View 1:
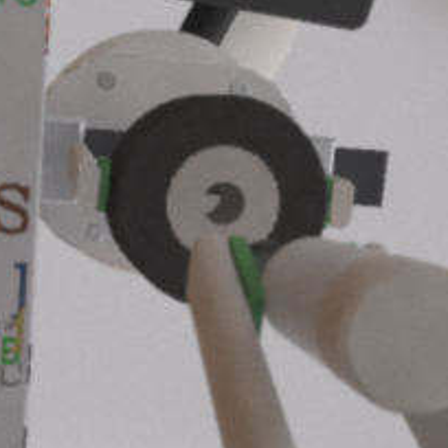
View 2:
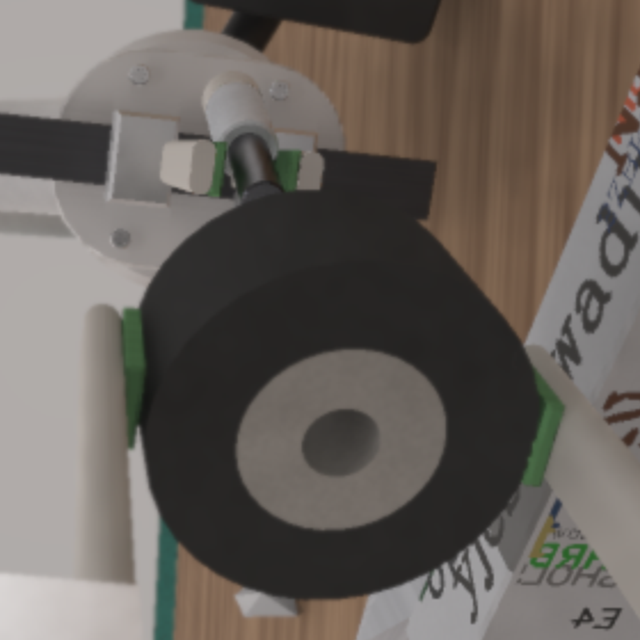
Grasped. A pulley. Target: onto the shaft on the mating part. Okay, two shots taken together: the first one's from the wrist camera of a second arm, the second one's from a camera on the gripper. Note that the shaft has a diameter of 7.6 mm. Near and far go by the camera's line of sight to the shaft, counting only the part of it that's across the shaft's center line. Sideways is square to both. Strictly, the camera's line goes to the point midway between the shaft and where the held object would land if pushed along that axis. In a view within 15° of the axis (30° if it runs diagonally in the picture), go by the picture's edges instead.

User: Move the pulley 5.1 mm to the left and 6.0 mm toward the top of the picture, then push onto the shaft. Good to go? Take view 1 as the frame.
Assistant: Not yet. That move goes the wrong way. Tilt the pulley's back end 3 degrees to the right and 3 degrees toward the bottom of the picture, pivoting on its leading end. Move the pulley 5.1 mm to the left and 6.0 mm toward the bottom of the picture. Then guide it straight on.

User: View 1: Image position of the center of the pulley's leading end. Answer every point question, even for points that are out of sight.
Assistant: (223, 203)

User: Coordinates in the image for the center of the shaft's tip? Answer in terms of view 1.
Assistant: (264, 268)

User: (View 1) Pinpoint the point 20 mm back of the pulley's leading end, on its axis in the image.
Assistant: (201, 194)

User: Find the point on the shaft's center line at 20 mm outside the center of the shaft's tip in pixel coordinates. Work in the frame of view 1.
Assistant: (236, 255)

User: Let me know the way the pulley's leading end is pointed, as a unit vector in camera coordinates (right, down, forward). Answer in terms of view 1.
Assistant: [0.09, 0.14, -0.99]

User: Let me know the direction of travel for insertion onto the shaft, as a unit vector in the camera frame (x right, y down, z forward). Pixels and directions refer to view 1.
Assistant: [0.04, 0.09, -1.00]

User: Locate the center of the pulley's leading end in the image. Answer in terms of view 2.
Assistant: (298, 348)

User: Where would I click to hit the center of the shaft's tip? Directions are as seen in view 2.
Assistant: (264, 203)

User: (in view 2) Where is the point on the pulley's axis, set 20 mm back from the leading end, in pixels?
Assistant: (338, 438)

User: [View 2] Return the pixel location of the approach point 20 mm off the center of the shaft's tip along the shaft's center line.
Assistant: (280, 253)

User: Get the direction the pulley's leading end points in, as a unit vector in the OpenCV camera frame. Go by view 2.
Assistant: [-0.03, -0.44, 0.89]

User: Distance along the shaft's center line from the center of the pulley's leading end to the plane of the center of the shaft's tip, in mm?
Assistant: 61.1 mm

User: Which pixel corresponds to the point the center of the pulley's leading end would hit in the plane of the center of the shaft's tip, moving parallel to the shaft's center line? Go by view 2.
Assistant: (242, 164)

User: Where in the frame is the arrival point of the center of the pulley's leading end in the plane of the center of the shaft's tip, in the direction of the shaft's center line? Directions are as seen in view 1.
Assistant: (304, 221)
